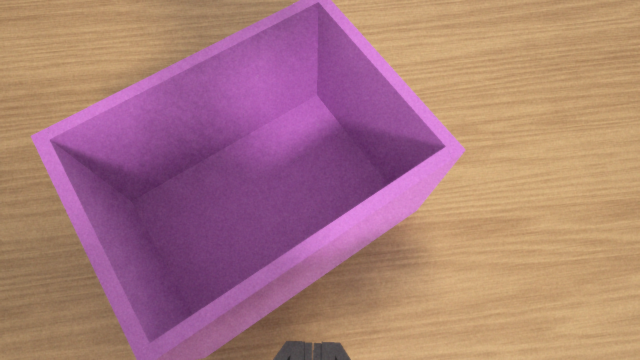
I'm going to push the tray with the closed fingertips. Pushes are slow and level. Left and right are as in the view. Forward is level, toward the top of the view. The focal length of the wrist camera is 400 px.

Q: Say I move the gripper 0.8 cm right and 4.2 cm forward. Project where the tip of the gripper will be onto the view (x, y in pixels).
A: (339, 206)

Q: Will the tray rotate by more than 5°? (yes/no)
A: yes

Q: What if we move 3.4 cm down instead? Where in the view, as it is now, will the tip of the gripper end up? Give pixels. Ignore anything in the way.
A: (312, 349)

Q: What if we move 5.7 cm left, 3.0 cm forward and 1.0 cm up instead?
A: (104, 236)

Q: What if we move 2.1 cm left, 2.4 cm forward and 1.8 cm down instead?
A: (250, 272)
